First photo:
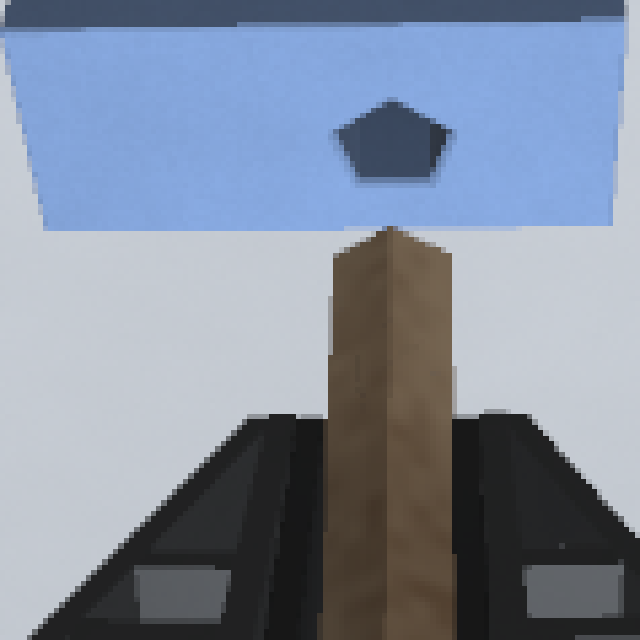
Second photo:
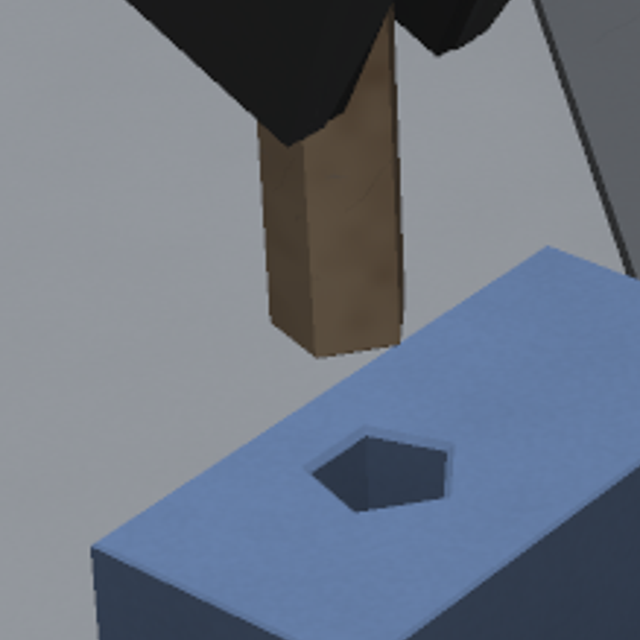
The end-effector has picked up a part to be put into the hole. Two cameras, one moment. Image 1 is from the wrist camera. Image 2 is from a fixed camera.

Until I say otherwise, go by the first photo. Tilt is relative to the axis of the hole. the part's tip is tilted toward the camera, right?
yes
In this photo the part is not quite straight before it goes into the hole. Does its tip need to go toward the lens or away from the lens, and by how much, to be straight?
Away from the lens, 2°
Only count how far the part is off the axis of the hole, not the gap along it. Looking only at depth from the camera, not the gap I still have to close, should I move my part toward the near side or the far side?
Toward the near side.
